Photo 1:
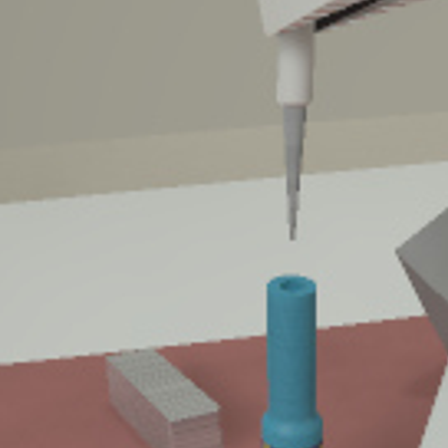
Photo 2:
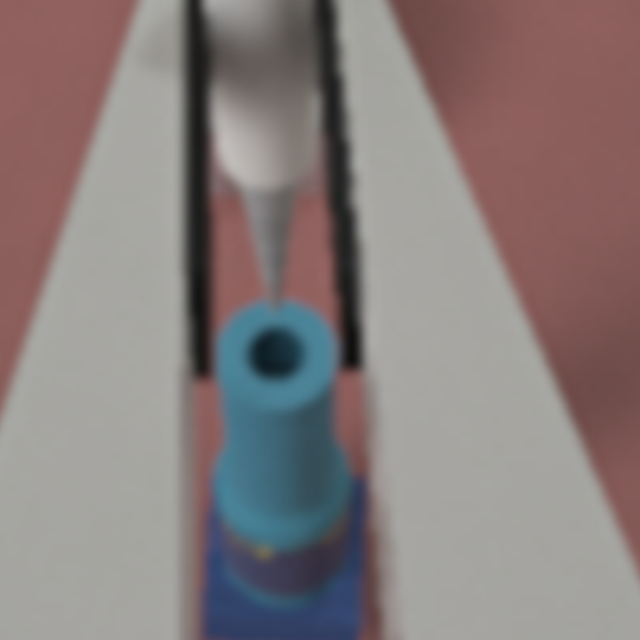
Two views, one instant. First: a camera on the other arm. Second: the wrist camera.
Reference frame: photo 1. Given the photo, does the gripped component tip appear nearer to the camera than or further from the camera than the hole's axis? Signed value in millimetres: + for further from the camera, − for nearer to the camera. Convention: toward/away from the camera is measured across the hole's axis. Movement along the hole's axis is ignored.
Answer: 0.2
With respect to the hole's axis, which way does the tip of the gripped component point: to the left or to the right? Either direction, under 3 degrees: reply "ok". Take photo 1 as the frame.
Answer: ok
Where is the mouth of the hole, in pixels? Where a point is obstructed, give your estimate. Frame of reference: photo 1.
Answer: (291, 285)
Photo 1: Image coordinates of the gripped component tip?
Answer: (292, 239)
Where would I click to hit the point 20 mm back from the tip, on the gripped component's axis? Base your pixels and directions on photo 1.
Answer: (293, 149)
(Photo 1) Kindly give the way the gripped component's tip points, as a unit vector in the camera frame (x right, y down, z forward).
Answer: [-0.08, 0.94, 0.34]
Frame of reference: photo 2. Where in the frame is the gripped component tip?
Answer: (275, 306)
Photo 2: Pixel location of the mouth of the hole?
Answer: (276, 353)
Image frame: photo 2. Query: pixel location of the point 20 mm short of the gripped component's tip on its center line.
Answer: (270, 207)
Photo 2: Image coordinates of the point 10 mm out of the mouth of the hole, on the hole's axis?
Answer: (274, 311)
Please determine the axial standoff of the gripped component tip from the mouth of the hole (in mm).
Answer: 10.7
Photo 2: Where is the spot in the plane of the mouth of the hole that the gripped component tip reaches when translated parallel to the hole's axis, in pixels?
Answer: (277, 352)
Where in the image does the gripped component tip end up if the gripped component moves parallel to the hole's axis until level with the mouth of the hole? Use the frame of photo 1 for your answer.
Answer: (292, 285)
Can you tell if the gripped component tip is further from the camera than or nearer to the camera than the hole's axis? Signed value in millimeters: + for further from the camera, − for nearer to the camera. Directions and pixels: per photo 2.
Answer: 0.2
